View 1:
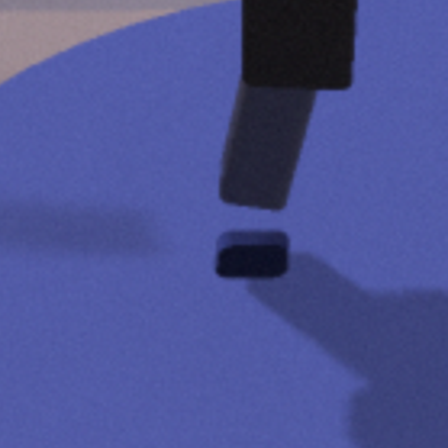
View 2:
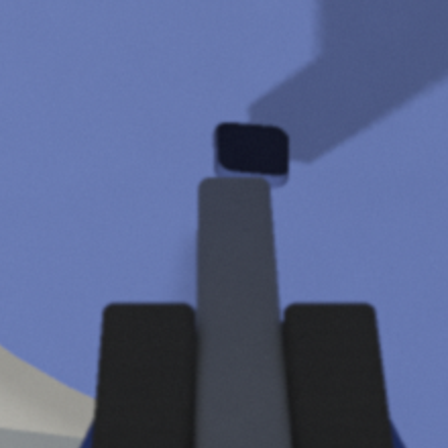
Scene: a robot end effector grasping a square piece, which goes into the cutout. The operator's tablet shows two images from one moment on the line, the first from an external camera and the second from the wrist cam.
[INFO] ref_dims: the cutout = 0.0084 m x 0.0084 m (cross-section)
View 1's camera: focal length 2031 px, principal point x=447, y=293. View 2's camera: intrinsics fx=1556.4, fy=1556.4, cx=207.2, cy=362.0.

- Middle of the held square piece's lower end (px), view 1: x=253, y=181
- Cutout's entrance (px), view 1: x=252, y=254
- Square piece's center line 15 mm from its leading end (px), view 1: x=277, y=90
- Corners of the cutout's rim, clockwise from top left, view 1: x=217, y=230, x=289, y=229, x=288, y=277, x=213, y=278
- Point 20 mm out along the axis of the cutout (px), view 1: x=242, y=112
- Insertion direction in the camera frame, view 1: [-0.01, 0.74, 0.67]
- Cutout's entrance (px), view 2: x=251, y=155
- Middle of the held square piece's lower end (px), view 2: x=233, y=209
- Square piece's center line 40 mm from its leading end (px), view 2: x=241, y=424
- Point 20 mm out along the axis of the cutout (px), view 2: x=217, y=273
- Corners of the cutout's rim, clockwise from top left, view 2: x=212, y=120, x=289, y=127, x=288, y=190, x=214, y=182
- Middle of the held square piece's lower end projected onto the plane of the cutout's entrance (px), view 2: x=251, y=150
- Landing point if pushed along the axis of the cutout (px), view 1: x=258, y=253
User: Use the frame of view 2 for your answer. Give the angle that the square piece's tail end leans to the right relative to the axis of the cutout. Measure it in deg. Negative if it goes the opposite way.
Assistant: 7.7
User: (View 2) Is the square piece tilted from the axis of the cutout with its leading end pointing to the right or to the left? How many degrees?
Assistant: Left, 7.7°
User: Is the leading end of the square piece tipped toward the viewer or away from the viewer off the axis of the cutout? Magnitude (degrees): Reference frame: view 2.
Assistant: Away, 14.6°
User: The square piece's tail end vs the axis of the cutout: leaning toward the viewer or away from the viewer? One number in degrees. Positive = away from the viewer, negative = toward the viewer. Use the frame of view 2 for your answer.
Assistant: -14.6
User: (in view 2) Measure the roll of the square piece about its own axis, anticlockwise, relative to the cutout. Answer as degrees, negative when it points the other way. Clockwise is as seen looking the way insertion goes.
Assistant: 0.0
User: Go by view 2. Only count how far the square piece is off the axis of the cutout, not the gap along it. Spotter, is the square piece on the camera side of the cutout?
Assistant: Yes
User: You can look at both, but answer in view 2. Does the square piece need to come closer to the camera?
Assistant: No.
